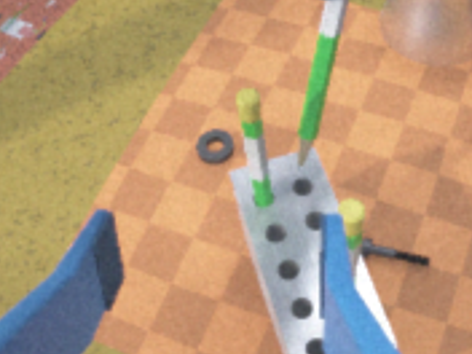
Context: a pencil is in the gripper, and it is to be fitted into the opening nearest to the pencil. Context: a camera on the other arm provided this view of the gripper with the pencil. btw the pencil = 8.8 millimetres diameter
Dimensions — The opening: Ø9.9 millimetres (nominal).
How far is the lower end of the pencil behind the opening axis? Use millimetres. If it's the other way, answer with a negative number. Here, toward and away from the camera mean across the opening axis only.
0
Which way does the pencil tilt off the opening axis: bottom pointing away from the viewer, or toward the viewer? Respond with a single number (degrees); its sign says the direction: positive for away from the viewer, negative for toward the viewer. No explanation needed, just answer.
-27
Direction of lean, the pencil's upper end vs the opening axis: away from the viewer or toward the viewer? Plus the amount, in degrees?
27° away
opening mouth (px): [302, 186]
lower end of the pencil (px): [299, 173]
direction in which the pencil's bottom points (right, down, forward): [-0.20, 0.79, 0.58]
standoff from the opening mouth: 11 mm
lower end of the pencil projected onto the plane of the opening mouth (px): [299, 187]
